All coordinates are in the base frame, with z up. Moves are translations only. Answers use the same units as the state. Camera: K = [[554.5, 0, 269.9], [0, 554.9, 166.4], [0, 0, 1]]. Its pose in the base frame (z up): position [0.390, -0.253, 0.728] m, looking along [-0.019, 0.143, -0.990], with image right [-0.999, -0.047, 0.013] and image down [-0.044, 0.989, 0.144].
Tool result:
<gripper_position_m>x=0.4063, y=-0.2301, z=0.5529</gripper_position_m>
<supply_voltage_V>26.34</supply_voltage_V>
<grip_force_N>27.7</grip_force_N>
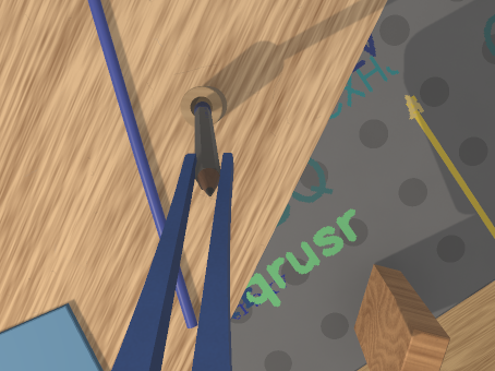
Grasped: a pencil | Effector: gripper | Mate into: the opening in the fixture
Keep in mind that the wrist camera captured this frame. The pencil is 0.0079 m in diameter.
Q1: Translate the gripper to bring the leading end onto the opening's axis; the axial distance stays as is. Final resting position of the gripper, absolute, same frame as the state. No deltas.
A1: x=0.4073, y=-0.2308, z=0.5529

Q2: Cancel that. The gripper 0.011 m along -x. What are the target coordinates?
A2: x=0.3953, y=-0.2301, z=0.5529
